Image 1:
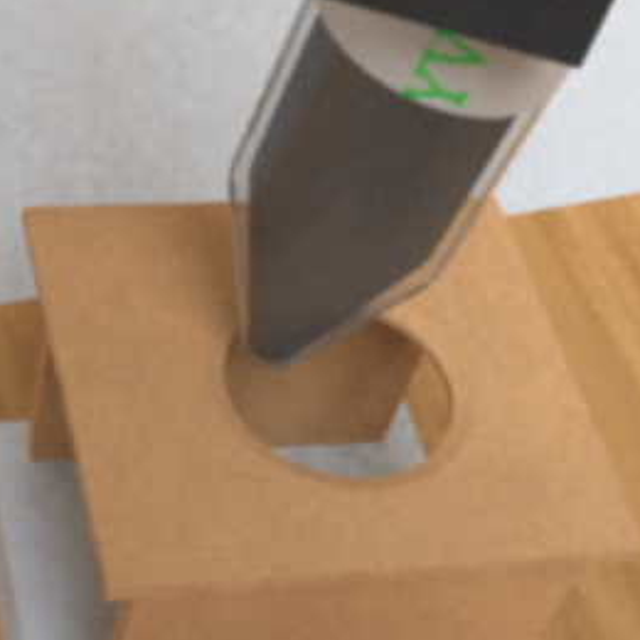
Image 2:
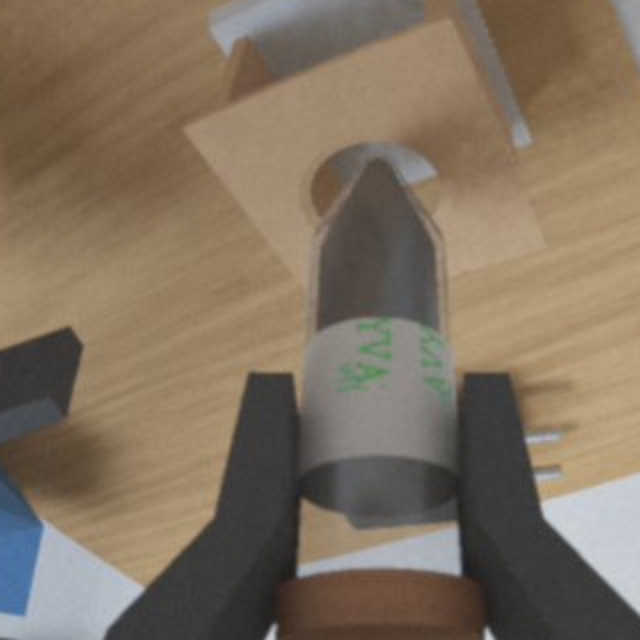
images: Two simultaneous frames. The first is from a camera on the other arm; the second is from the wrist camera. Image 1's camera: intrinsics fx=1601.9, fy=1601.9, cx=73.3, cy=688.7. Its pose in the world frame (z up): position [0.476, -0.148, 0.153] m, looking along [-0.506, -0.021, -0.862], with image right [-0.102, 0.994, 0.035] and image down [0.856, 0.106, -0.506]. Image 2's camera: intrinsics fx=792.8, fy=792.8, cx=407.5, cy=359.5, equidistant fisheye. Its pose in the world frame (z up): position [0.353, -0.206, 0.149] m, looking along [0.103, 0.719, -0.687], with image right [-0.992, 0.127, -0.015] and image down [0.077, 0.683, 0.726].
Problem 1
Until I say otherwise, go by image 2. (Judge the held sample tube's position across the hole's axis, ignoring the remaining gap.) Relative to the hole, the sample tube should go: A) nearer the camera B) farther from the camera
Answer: B

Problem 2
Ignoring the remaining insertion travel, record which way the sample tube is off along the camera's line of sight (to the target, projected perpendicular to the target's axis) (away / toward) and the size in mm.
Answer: Toward, 7.5 mm

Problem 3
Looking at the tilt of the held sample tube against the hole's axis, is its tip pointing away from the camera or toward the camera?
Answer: Toward

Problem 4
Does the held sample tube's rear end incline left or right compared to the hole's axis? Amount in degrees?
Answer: 0°

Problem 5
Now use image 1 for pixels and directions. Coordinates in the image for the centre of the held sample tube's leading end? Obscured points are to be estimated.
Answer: x=267, y=351

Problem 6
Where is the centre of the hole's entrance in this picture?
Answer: x=340, y=379

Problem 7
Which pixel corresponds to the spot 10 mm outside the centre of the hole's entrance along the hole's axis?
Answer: x=370, y=303

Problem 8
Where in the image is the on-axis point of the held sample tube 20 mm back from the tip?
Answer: x=348, y=196

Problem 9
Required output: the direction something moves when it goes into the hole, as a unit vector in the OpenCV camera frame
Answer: [-0.13, 0.52, 0.85]

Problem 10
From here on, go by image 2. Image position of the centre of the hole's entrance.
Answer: x=375, y=197

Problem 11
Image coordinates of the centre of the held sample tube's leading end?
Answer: x=378, y=164

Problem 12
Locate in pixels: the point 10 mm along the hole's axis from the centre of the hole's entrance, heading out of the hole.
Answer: x=375, y=236

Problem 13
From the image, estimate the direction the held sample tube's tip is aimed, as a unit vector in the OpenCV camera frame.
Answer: [-0.02, -0.85, 0.52]

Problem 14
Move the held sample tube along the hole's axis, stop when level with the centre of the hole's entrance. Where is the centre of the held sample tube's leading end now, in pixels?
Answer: x=378, y=162

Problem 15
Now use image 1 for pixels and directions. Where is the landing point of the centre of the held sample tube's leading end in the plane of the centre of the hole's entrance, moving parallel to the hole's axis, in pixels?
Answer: x=266, y=354
